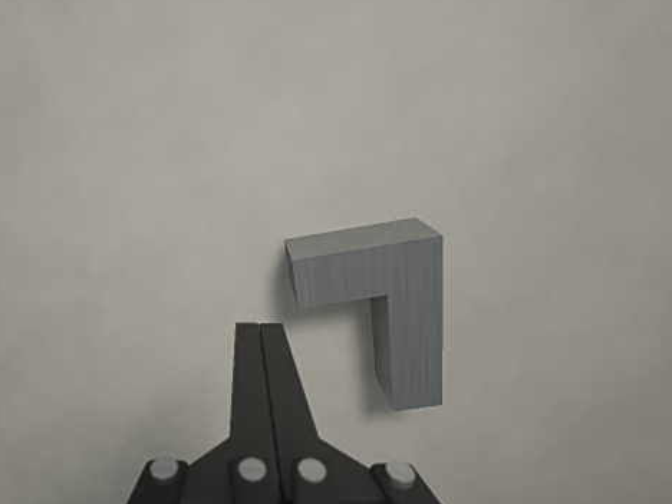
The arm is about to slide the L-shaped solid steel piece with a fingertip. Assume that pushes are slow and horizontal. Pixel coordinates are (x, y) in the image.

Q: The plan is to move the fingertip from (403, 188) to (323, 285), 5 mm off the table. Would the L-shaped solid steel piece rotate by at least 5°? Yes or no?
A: Yes
